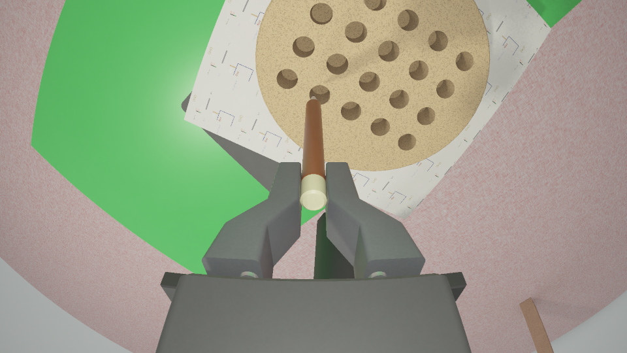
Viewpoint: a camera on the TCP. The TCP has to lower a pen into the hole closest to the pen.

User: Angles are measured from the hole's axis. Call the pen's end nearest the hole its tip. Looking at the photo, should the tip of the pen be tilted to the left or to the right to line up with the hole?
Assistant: To the right.
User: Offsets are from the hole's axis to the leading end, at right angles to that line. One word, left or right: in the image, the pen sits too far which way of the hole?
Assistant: left
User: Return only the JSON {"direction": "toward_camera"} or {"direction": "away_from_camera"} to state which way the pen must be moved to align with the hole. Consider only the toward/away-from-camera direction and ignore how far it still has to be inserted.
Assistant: {"direction": "away_from_camera"}
